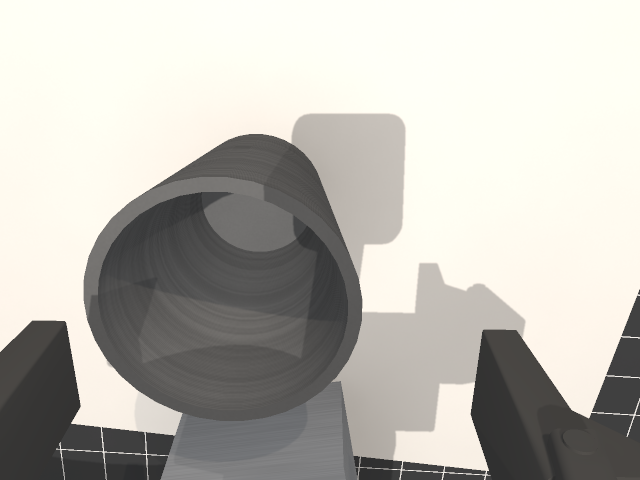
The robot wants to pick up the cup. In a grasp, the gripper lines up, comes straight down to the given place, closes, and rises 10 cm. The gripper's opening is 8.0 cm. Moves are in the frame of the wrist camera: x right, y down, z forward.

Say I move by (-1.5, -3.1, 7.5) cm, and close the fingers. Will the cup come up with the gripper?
Yes

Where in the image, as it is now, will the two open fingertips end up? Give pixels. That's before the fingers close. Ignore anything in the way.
(120, 220) and (369, 225)
